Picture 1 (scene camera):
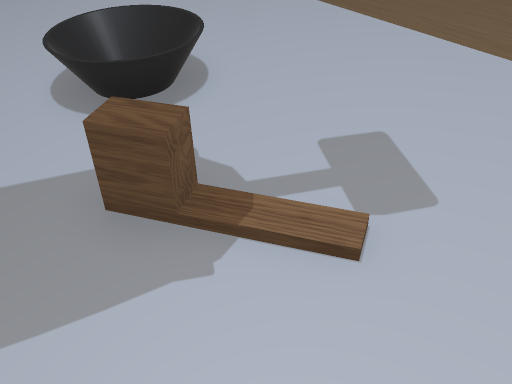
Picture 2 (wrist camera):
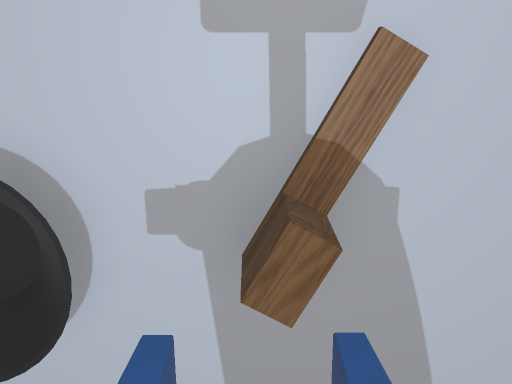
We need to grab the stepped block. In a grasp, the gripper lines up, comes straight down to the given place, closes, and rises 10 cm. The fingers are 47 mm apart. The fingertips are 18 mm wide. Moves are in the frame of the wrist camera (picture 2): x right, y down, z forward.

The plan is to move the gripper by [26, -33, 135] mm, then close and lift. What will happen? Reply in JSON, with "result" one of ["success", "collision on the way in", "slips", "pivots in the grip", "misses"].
{"result": "success"}

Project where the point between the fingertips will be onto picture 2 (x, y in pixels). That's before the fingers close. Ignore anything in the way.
[301, 223]

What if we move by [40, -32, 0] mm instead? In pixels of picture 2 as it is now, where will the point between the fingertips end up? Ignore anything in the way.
[388, 252]

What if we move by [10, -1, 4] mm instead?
[285, 353]

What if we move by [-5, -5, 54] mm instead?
[241, 303]

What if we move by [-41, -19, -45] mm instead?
[56, 343]

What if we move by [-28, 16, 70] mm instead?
[191, 343]

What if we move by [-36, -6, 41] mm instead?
[160, 307]

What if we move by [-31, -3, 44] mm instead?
[174, 314]
